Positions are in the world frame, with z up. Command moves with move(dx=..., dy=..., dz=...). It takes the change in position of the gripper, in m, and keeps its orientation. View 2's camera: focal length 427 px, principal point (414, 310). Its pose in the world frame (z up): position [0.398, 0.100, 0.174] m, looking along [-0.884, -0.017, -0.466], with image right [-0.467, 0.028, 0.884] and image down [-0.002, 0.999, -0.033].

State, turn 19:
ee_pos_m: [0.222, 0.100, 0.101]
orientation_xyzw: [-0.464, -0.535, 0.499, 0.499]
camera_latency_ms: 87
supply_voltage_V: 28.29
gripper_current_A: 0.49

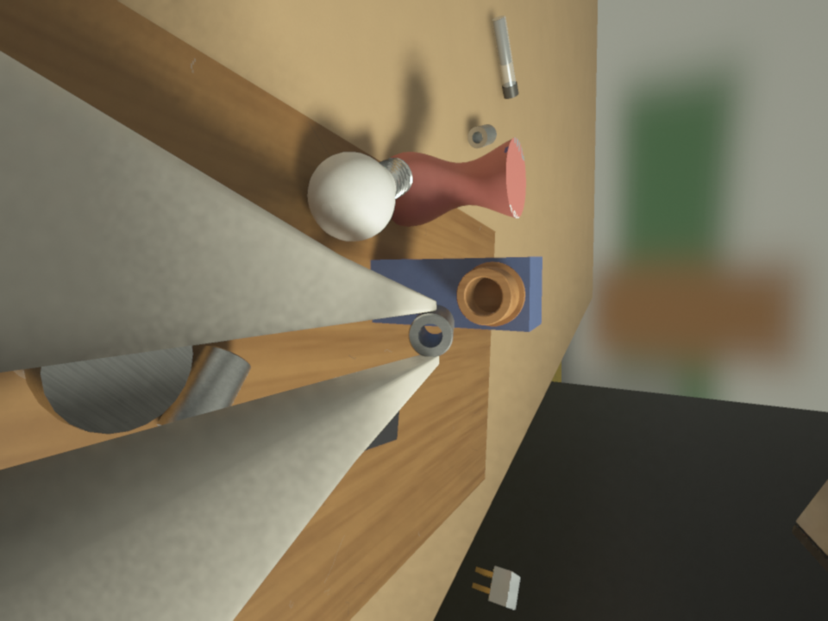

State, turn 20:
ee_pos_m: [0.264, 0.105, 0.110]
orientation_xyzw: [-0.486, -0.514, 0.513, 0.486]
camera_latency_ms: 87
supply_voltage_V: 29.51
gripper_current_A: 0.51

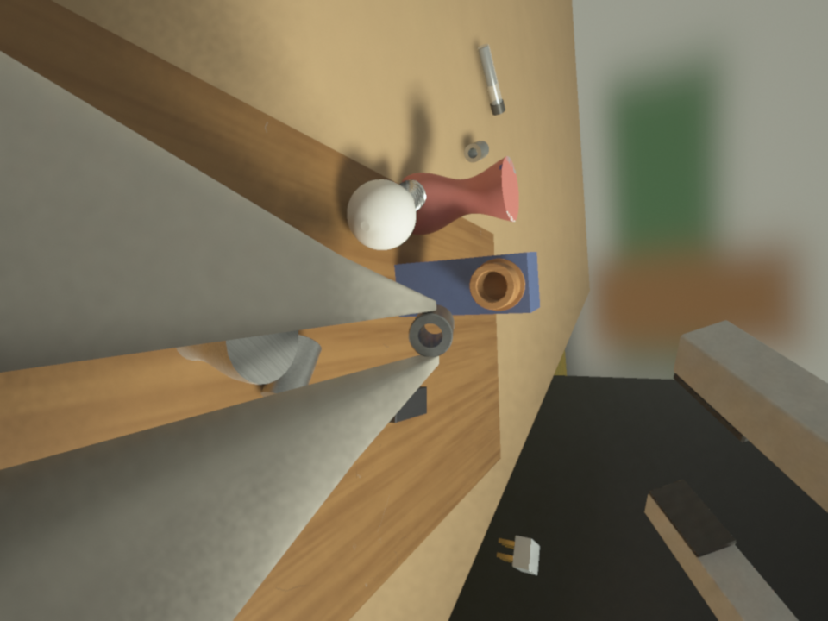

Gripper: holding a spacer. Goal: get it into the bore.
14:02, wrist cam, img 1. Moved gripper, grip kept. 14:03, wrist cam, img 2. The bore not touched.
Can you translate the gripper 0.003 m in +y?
move(dx=0.000, dy=0.003, dz=0.000)

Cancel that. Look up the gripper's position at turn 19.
[0.222, 0.100, 0.101]

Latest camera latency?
87 ms
